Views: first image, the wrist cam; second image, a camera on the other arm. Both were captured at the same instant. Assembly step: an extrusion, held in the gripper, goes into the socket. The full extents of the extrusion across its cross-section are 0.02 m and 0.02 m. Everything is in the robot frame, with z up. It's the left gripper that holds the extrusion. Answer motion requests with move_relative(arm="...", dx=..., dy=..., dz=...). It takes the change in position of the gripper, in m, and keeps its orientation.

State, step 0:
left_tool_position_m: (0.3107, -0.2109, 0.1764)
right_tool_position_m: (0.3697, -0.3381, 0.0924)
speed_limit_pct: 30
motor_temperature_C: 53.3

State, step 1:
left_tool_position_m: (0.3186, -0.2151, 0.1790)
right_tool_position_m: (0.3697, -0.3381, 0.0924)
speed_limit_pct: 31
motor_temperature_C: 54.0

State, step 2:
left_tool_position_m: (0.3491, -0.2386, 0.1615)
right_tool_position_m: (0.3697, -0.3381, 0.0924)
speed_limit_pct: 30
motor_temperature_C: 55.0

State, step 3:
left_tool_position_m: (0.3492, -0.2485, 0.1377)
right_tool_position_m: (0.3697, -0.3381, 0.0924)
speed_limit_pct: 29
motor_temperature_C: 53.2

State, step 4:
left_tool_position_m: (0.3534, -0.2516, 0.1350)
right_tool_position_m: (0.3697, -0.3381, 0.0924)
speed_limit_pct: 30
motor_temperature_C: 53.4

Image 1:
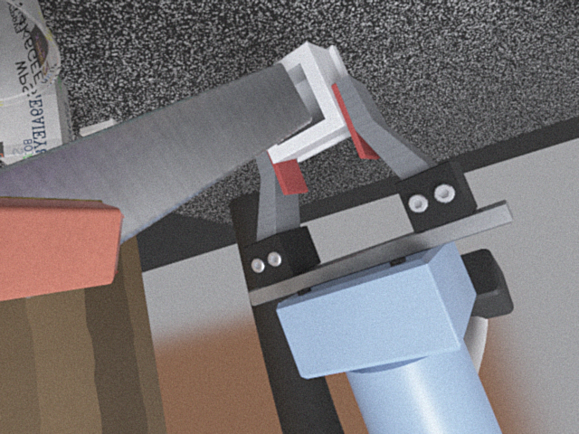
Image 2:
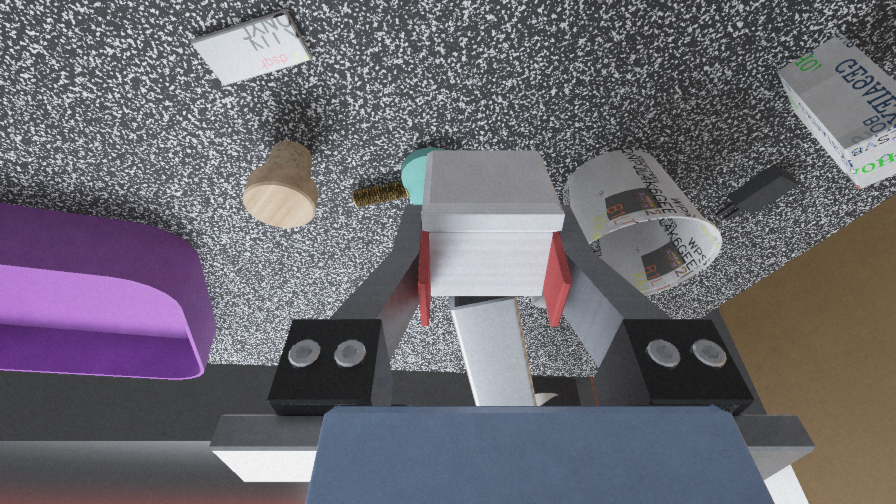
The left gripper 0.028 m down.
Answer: move_relative(arm="left", dx=0.0000, dy=0.0000, dz=-0.0280)
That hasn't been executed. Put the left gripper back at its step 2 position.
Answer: move_relative(arm="left", dx=-0.0043, dy=0.0130, dz=0.0265)
